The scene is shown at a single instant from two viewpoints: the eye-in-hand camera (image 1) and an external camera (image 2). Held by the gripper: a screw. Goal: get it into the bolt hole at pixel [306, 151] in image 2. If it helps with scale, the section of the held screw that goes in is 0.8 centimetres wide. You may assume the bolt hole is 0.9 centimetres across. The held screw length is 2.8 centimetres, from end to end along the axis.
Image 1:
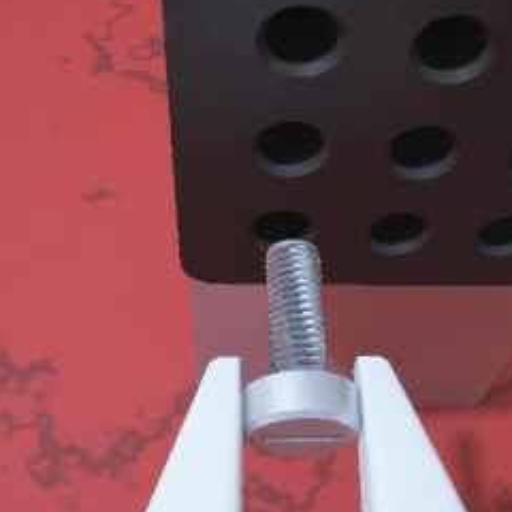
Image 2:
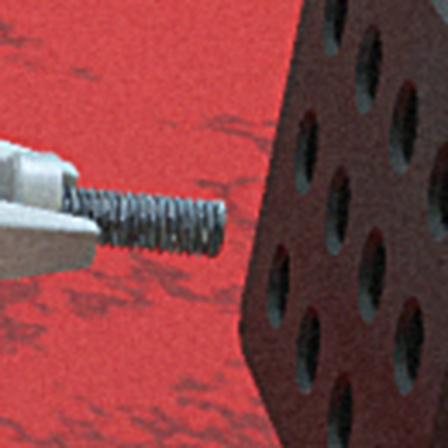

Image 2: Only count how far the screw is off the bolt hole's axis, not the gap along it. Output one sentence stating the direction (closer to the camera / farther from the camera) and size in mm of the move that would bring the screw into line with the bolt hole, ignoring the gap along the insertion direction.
Move it 3.7 mm closer to the camera.
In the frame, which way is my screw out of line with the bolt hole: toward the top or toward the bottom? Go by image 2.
bottom
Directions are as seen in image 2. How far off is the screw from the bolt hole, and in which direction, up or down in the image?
11.3 mm down
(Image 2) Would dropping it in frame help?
No
